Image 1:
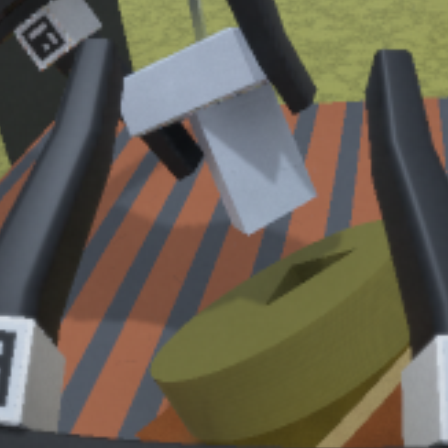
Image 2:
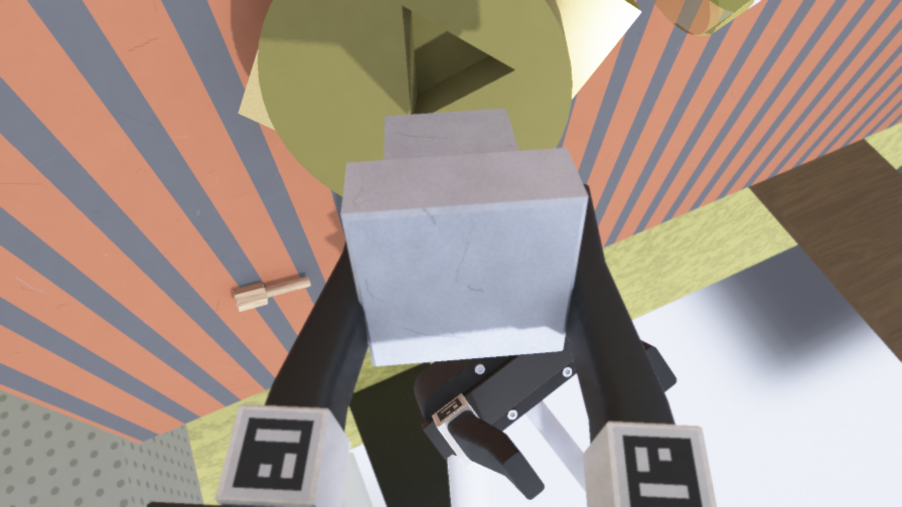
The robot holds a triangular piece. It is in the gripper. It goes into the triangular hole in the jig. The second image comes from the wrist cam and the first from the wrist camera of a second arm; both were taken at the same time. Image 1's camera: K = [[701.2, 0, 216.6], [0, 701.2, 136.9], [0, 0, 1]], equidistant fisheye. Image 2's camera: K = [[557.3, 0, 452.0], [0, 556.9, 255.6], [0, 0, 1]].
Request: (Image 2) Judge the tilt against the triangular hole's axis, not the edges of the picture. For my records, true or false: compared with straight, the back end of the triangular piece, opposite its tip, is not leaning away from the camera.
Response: True
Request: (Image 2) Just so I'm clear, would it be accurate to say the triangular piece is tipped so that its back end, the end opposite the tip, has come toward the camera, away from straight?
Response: Yes
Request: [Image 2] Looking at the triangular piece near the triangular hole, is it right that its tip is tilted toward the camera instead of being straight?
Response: No
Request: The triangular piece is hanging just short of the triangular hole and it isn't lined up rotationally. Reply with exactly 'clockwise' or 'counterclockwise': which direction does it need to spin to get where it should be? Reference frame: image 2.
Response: clockwise
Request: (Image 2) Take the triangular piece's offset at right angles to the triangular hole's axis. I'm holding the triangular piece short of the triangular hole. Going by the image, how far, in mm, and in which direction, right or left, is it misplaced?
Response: 3.9 mm, right
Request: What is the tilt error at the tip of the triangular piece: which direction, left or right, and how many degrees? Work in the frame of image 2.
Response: Left, 7.2°
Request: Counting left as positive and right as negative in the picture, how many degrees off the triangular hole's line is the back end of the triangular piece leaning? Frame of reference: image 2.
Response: -7.2°
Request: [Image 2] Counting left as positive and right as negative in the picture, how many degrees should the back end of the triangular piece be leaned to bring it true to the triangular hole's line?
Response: 7.2°
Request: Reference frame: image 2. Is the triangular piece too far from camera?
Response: Yes
